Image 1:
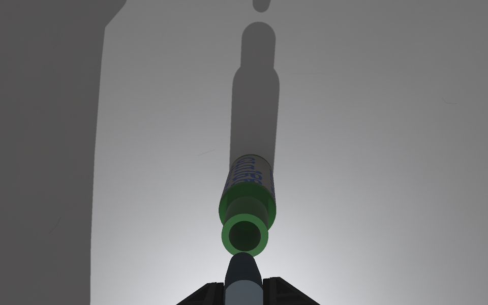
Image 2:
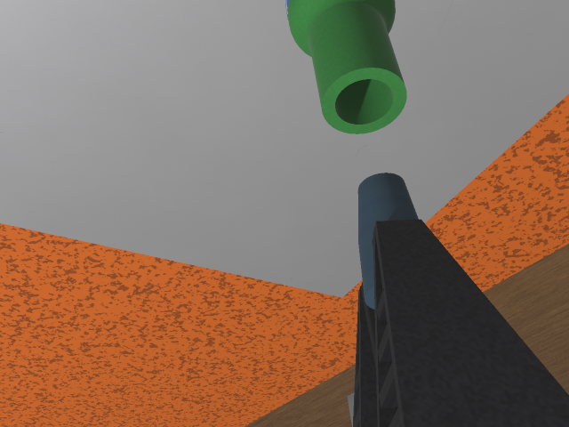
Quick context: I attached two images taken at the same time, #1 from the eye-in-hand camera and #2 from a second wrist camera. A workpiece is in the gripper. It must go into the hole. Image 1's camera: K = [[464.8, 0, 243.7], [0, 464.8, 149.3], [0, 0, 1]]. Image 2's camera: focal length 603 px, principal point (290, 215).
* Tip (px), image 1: (242, 264)
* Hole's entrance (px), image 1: (244, 236)
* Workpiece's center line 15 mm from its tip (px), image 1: (243, 286)
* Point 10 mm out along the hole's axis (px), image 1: (243, 246)
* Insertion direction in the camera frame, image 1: [0.04, -0.18, 0.98]
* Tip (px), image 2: (381, 187)
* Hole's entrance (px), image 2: (364, 102)
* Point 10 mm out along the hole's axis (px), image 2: (372, 135)
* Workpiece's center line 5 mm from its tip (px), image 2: (385, 209)
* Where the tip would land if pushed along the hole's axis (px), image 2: (360, 102)
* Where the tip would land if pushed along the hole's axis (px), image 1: (245, 238)
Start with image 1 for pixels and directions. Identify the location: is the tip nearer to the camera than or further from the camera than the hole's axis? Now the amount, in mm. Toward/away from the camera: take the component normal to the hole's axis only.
0.8 mm further
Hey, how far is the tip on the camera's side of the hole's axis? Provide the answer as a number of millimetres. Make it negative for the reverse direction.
-0.8
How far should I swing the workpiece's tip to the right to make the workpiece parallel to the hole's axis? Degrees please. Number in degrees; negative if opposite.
4
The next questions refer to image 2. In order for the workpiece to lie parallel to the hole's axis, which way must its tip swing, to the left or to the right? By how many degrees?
3° left
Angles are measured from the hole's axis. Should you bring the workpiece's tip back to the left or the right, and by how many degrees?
The left, 3°
